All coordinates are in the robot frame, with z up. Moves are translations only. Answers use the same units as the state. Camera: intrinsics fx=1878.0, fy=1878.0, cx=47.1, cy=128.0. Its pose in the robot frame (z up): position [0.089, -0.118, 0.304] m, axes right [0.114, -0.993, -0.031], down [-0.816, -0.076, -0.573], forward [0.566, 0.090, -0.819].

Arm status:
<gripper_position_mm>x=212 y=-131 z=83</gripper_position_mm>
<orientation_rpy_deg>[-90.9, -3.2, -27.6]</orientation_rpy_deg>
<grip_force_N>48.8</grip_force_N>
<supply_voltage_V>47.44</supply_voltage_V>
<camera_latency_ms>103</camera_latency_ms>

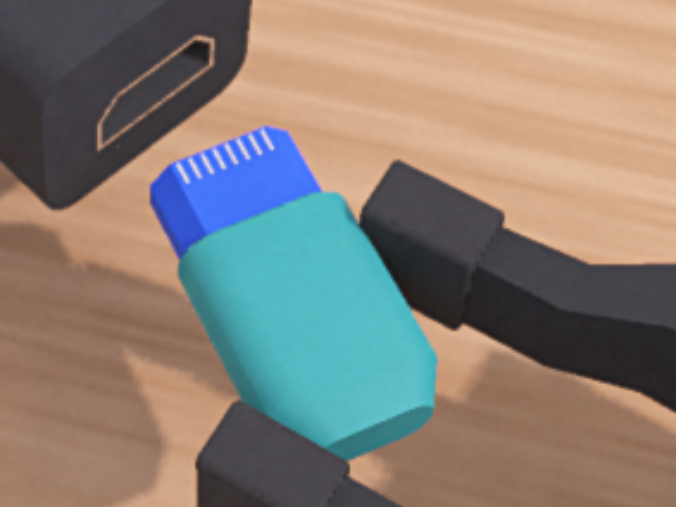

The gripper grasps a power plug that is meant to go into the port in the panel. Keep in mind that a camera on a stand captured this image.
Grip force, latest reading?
48.8 N
